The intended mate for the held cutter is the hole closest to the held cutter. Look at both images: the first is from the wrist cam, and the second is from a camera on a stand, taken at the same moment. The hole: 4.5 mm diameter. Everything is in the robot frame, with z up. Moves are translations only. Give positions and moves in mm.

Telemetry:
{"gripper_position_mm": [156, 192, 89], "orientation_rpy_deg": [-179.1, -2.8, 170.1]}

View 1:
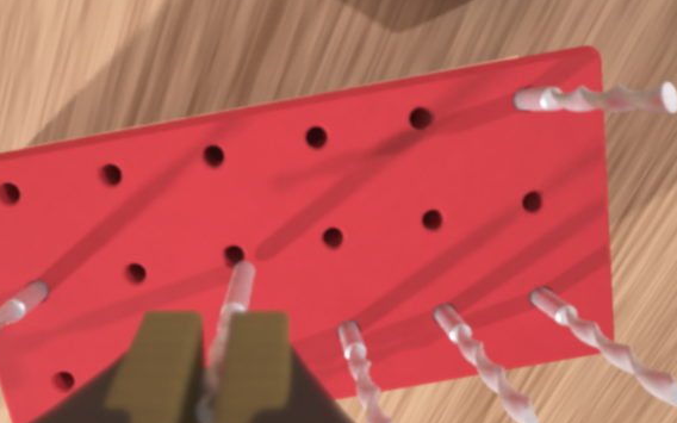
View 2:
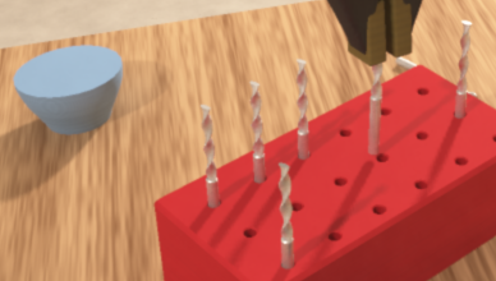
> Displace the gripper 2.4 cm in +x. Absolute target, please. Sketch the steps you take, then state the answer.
Now at [156, 192, 89]
Move by [24, 0, 0]
x: 156 + 24 = 180
y: 192 + 0 = 192
z: 89 + 0 = 89
Final answer: [180, 192, 89]
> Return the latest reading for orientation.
[-179.1, -2.8, 170.1]
